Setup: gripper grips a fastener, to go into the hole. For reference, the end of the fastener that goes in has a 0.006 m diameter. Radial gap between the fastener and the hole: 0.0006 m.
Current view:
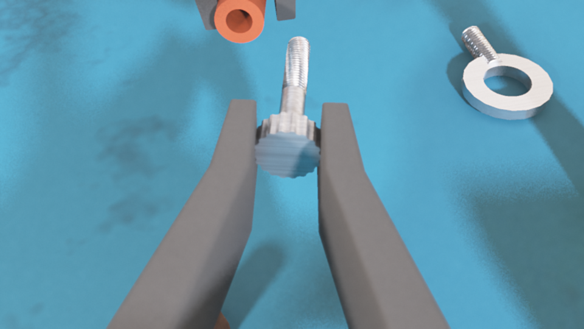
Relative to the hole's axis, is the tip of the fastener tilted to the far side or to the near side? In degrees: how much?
3° to the near side
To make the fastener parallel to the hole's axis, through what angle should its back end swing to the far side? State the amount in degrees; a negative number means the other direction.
-3
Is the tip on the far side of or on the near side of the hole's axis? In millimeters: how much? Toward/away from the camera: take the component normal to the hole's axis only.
1.6 mm to the far side
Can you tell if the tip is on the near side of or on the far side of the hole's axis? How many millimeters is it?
1.6 mm to the far side
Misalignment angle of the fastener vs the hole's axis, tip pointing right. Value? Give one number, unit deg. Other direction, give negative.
3
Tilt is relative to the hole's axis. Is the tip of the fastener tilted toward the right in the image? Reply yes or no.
yes
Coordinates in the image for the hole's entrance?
(239, 21)
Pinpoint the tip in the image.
(298, 45)
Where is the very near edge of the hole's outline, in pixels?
(239, 9)
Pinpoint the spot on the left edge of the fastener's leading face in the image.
(287, 44)
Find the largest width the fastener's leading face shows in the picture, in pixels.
22
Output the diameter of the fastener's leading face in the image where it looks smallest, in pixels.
19
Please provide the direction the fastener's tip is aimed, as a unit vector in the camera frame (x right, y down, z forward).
[0.07, -0.72, 0.69]
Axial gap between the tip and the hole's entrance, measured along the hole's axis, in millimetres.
6.3 mm
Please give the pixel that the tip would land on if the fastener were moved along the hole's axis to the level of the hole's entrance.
(299, 33)
